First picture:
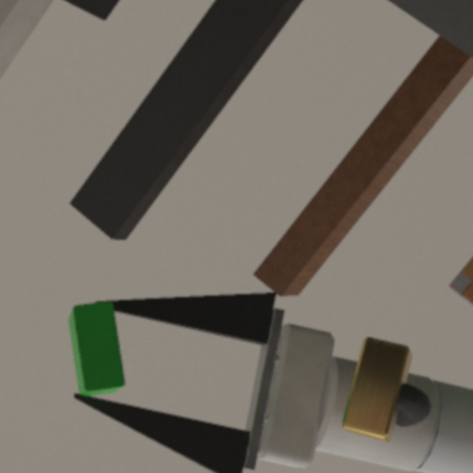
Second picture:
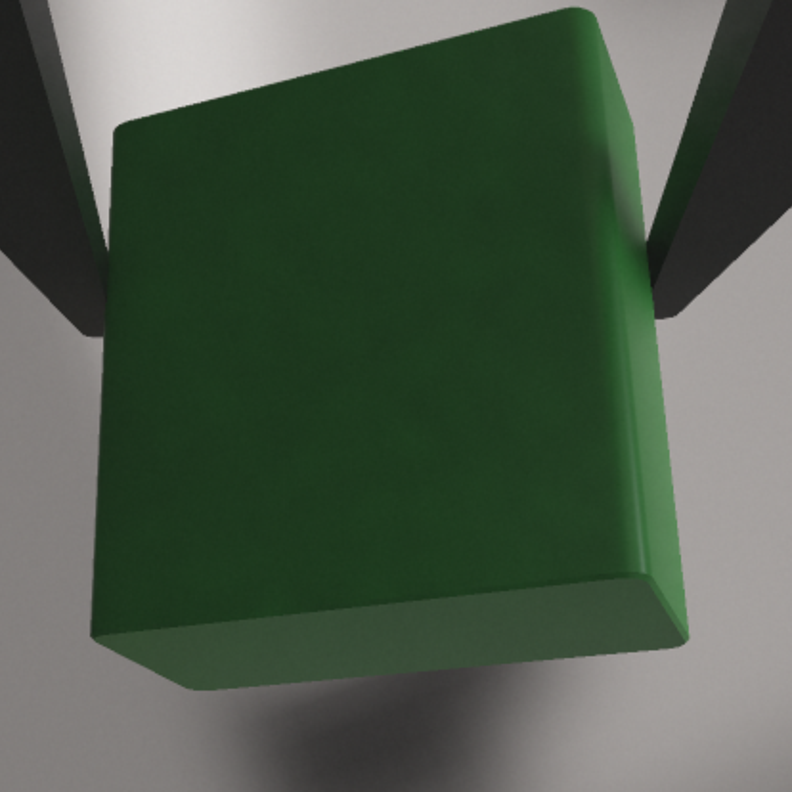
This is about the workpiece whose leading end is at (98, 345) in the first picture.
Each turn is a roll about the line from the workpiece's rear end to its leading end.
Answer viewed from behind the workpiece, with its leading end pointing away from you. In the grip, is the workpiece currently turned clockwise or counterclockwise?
clockwise

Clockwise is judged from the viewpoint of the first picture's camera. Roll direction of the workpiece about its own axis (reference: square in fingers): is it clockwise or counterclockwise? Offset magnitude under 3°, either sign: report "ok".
counterclockwise

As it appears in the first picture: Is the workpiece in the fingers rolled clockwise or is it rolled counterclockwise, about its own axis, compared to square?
counterclockwise

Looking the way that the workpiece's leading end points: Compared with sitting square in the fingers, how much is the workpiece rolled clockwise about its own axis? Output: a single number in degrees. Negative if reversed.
20
